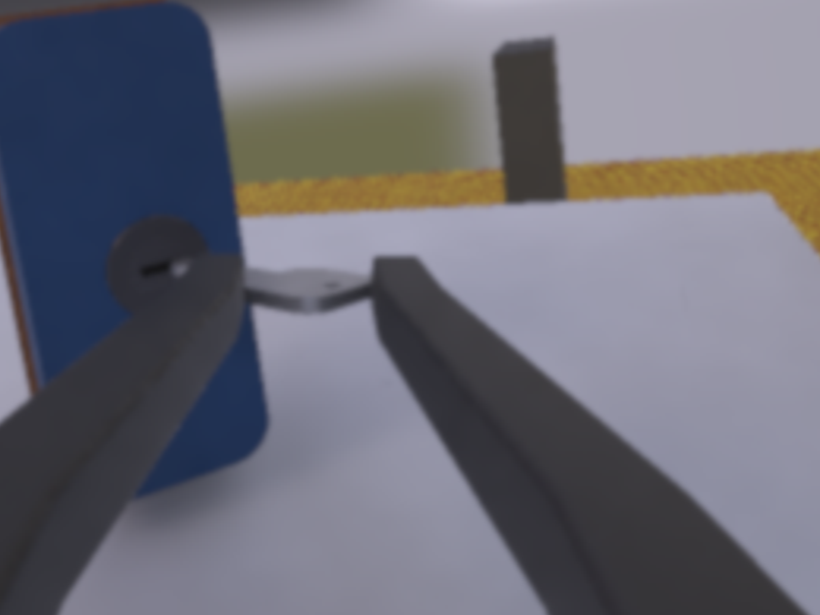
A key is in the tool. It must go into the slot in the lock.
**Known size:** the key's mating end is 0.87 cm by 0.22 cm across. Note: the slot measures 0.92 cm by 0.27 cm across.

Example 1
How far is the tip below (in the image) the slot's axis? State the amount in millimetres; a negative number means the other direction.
0
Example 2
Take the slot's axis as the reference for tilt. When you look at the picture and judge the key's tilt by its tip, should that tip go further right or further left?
The tip should go further right.
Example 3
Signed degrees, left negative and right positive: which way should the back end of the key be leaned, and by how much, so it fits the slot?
-24°
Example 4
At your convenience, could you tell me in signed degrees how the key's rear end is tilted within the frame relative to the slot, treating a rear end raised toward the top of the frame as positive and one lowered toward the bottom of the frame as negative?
+3°
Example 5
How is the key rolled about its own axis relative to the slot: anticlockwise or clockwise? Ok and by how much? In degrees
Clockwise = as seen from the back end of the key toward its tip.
clockwise, 8°
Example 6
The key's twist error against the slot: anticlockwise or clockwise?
The twist error is clockwise.
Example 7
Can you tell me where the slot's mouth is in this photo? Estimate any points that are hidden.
(160, 267)
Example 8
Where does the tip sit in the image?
(176, 265)
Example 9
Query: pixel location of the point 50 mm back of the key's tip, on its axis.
(343, 295)
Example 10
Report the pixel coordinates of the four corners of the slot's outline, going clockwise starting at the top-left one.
(139, 267), (178, 257), (180, 268), (141, 278)
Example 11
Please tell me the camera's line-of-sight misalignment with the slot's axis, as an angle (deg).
20°
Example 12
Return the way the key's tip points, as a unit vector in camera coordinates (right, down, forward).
[-0.74, -0.02, 0.68]
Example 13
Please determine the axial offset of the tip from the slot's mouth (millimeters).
1 mm
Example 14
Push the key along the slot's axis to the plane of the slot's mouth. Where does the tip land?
(175, 264)
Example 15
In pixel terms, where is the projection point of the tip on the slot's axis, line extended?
(161, 268)
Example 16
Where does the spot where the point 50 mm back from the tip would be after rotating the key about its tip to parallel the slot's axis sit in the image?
(249, 332)
